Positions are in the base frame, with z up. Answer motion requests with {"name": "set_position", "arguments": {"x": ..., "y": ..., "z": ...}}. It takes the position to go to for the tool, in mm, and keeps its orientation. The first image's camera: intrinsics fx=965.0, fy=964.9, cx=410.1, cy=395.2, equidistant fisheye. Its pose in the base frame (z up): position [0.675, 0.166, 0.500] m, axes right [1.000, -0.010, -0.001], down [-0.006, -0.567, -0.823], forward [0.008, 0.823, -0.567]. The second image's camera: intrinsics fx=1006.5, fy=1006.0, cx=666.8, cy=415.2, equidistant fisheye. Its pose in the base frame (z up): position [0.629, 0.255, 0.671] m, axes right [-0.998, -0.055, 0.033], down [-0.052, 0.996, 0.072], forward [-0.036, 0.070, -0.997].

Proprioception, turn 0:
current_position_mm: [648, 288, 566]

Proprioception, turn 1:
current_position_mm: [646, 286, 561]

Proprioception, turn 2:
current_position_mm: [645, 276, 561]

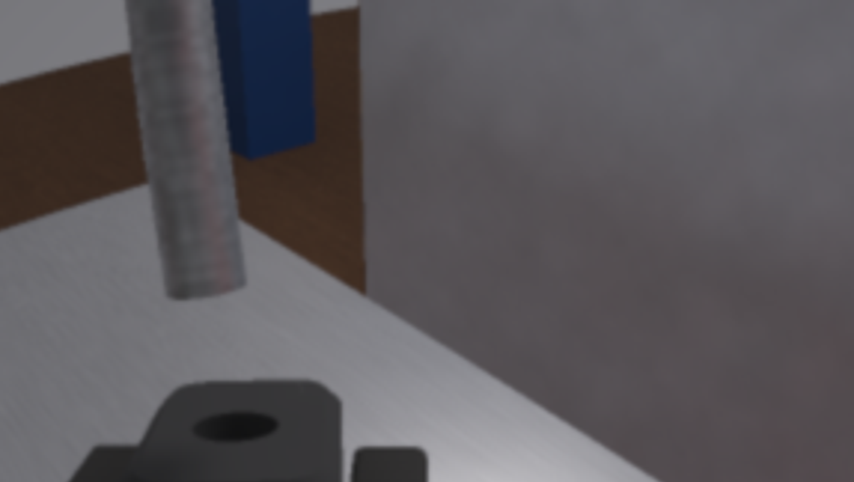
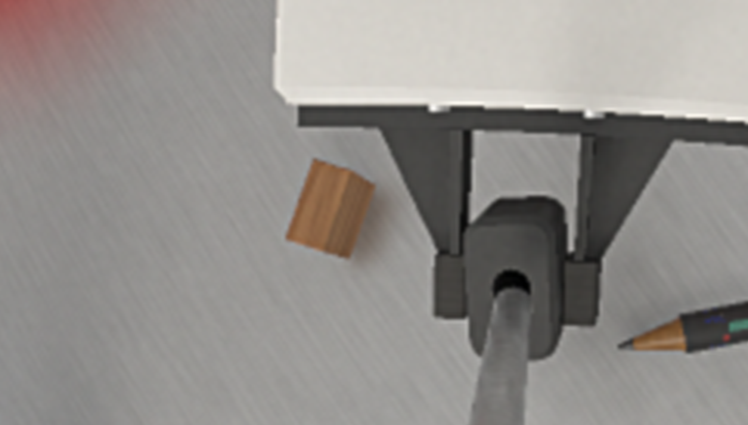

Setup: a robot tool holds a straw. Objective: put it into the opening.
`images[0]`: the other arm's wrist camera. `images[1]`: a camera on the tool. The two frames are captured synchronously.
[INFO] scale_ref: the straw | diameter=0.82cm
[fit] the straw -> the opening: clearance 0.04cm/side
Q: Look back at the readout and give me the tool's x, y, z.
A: [645, 276, 561]
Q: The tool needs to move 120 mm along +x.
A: {"name": "set_position", "arguments": {"x": 765, "y": 276, "z": 561}}
